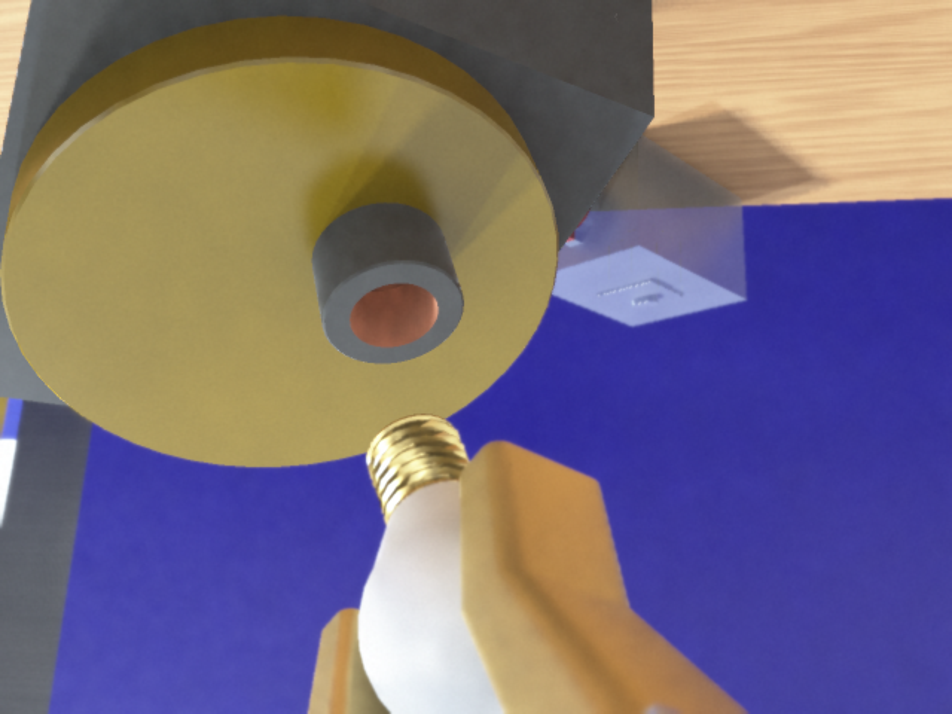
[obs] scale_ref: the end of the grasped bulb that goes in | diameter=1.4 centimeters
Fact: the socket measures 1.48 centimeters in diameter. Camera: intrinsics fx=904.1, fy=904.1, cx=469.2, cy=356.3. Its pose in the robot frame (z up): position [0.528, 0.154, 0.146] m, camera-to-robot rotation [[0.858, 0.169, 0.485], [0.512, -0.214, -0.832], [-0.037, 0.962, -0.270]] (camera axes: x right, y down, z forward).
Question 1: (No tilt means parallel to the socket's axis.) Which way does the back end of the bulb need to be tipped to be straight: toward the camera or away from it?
The back end needs to be tipped away from the camera.

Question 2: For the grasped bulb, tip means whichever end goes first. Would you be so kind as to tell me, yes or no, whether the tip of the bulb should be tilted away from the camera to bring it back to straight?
No

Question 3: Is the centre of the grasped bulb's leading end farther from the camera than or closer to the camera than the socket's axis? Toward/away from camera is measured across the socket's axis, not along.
closer

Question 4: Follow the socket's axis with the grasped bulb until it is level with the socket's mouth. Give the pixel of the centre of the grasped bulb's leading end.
[381, 313]

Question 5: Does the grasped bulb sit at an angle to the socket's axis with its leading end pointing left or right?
left

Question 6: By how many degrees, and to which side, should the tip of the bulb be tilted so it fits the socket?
5° to the right

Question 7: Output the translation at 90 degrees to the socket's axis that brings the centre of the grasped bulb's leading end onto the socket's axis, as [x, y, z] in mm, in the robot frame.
[2.5, -0.1, 0.0]

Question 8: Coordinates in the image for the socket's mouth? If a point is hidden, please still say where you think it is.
[394, 316]

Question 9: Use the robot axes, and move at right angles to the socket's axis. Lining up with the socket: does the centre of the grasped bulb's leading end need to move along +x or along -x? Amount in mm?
+x, 2.5 mm

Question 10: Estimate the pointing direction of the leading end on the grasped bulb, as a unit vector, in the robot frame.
[0.00, -0.64, -0.77]

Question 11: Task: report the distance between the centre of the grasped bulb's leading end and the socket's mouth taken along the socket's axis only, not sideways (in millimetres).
27.9 mm

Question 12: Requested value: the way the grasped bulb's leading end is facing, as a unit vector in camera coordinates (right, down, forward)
[-0.30, -0.60, 0.74]

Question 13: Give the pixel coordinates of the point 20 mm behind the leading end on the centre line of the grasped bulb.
[451, 553]

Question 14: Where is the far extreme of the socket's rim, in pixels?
[401, 345]

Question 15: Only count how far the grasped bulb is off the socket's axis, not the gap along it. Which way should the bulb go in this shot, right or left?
It should go right.

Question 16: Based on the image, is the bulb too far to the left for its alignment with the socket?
Yes
